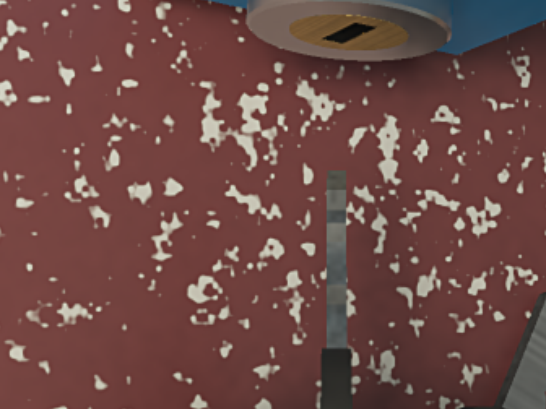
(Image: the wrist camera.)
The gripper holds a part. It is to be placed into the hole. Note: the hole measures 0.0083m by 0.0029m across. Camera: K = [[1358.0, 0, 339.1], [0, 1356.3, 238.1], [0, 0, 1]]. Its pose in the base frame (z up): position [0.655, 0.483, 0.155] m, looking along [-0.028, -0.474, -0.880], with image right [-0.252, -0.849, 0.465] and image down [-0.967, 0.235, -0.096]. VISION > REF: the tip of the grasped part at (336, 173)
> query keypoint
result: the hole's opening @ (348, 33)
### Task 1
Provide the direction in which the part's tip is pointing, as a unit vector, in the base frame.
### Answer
[0.93, -0.35, -0.13]

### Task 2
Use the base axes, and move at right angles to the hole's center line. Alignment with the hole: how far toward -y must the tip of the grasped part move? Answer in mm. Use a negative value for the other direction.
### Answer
0

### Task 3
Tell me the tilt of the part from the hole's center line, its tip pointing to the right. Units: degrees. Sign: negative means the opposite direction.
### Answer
-4

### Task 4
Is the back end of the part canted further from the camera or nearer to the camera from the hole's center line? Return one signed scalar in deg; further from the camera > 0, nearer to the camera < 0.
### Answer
-7

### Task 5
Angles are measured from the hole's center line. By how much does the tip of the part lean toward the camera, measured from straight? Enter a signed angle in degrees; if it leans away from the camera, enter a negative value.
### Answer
-7°

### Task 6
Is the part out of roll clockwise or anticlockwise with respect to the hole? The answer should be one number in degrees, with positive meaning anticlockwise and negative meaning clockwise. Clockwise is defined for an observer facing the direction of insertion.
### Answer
+28

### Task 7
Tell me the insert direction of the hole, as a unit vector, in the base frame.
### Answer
[0.93, -0.36, 0.00]

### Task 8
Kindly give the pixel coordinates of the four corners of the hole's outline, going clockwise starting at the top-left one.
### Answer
(320, 38), (354, 21), (377, 26), (342, 43)

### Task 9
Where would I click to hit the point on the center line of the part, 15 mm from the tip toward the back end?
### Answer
(336, 304)

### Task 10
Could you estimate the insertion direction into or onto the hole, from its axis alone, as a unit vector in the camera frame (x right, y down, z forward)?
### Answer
[0.07, -0.99, 0.14]

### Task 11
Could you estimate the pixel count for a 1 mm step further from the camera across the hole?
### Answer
2.6

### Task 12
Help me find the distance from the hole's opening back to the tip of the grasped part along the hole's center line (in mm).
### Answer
16

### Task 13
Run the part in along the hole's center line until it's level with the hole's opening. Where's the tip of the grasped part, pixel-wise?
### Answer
(346, 34)

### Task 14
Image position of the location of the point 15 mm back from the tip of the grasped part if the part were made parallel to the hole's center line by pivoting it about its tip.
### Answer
(327, 306)
